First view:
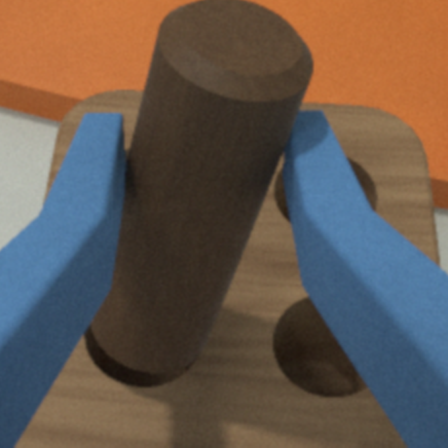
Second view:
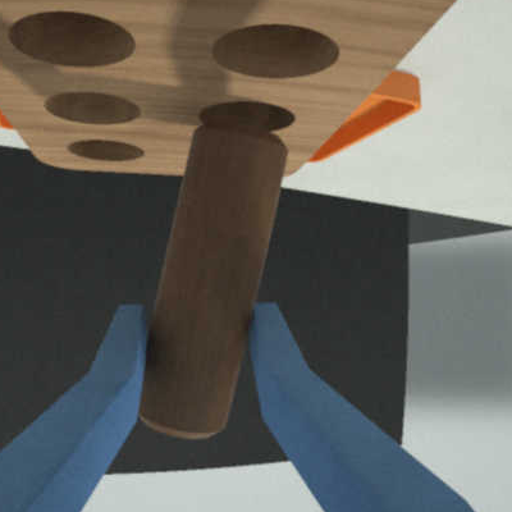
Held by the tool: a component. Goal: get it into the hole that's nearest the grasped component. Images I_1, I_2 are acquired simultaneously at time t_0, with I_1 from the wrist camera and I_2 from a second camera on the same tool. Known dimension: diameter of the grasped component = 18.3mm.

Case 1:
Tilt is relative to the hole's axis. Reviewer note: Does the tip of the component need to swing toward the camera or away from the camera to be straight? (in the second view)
The tip needs to swing 9° away from the camera.

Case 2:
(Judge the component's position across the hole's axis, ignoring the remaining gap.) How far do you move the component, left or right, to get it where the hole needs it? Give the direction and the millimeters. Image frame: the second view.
0.6 mm right

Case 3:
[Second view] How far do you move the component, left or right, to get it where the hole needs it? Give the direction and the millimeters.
0.6 mm right

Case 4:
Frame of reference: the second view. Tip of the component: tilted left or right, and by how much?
Right by 11°

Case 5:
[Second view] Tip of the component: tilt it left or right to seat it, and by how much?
Left by 11°

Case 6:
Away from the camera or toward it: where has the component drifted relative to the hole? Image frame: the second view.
Toward it

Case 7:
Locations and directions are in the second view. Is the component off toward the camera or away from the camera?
toward the camera
